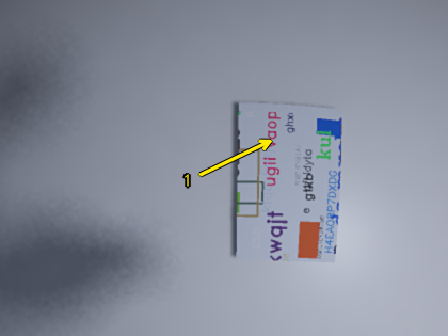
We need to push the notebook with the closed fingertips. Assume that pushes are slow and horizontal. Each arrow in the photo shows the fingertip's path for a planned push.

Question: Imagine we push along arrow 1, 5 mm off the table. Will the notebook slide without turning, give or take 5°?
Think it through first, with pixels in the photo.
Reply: The push goes from [200, 174] to [269, 141].
In the photo, it goes mostly right.
The center of mass is at [289, 182].
The push's line passes above the center of mass.
Pushing right, above the center of mass, turns it clockwise.
Answer: No.
